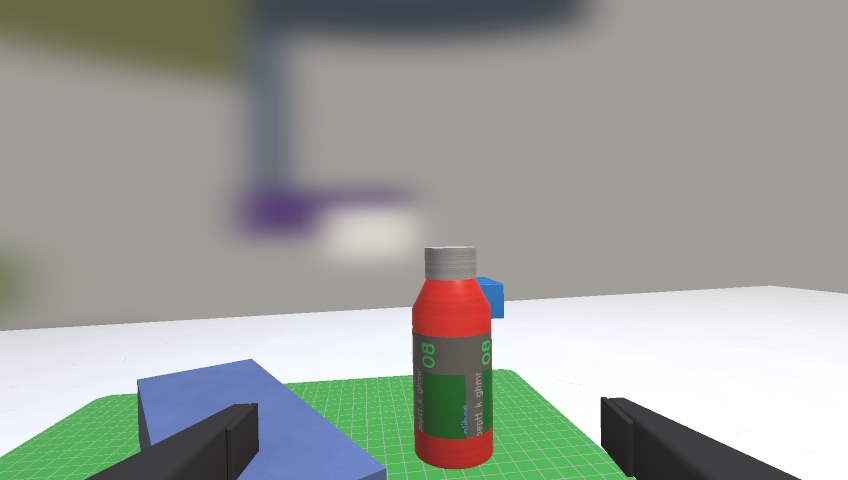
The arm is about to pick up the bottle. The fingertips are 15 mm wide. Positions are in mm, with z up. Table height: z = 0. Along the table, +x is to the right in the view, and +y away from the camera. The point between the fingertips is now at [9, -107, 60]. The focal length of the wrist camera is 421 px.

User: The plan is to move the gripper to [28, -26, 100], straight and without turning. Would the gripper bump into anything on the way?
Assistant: No

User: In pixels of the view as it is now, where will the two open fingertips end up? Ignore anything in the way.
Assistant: [361, 270] and [569, 266]

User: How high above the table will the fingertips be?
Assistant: 100 mm
